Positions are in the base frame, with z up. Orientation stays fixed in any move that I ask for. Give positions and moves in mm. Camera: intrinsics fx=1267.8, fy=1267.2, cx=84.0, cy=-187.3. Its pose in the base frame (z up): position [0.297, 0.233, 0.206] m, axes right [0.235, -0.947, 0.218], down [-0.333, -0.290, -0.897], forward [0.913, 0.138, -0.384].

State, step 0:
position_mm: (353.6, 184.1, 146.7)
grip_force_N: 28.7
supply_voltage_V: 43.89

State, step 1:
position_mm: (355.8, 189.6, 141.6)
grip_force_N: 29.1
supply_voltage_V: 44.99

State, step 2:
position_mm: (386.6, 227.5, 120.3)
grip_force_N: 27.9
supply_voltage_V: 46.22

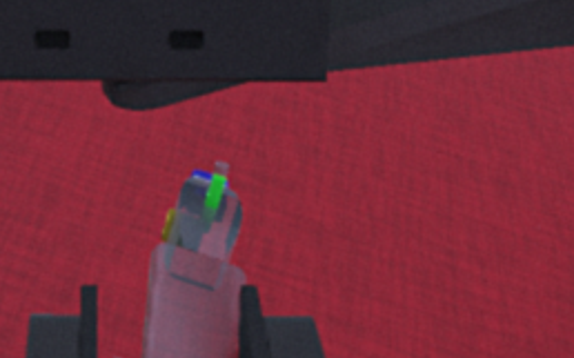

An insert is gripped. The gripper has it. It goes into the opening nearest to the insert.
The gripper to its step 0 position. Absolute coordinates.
(353.6, 184.1, 146.7)
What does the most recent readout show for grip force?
27.9 N
